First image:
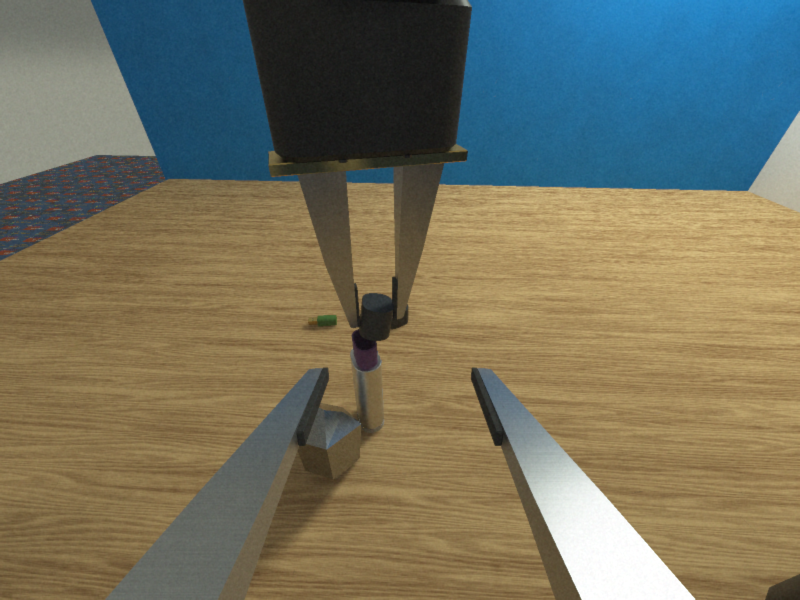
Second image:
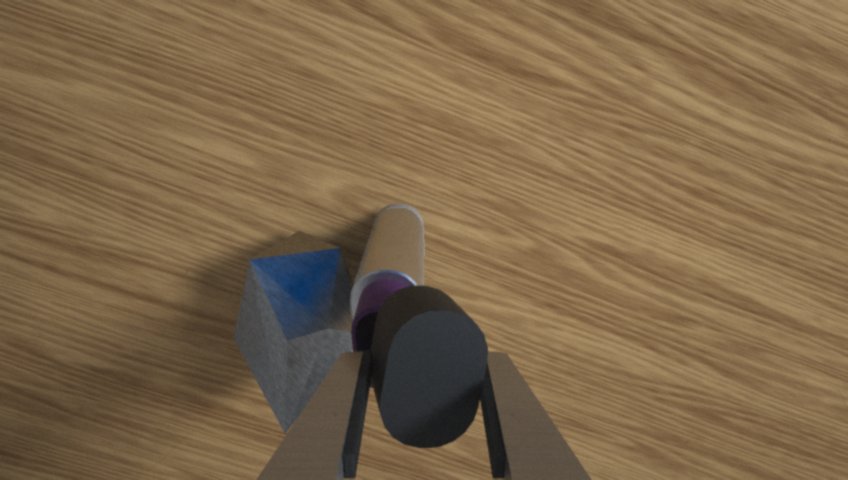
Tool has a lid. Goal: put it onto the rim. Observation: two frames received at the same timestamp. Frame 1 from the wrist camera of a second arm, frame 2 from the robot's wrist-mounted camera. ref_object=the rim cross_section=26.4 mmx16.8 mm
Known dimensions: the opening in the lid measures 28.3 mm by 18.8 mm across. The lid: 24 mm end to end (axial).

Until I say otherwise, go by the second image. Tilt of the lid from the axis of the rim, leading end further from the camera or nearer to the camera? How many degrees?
10.0 degrees further
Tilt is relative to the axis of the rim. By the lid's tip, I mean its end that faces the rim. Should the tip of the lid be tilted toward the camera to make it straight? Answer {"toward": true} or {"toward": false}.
{"toward": true}
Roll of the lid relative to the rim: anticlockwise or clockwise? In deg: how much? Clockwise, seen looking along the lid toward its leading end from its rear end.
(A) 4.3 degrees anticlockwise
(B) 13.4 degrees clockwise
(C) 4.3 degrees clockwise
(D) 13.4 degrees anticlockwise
B
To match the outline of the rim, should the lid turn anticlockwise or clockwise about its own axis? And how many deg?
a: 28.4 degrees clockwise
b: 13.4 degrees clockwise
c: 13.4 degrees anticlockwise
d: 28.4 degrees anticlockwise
c
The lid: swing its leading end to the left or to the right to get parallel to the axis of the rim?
right
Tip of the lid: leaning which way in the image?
Left
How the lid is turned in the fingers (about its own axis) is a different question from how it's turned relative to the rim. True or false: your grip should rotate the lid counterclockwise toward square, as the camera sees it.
True
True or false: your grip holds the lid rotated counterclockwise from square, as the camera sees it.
False
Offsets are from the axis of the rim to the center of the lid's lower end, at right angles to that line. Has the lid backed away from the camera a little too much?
No
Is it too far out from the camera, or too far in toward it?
Too far in toward the camera, 4.9 mm.
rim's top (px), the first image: (364, 339)
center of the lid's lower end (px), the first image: (373, 329)
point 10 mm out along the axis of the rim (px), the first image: (363, 329)
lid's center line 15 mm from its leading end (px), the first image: (376, 313)
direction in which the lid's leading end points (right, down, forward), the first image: [-0.15, 0.90, 0.41]
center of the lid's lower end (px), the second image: (414, 344)
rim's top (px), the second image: (382, 349)
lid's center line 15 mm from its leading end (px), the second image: (426, 365)
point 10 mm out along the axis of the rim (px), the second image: (379, 368)
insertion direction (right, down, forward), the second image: [0.00, -0.31, 0.95]
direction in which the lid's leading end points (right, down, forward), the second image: [-0.20, -0.15, 0.97]
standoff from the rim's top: 4.3 mm
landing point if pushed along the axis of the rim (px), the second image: (414, 336)
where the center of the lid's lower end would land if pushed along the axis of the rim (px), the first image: (374, 333)
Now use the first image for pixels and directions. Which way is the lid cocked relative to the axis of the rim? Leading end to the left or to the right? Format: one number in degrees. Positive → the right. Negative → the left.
-10.0
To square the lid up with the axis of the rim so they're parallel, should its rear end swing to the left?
yes
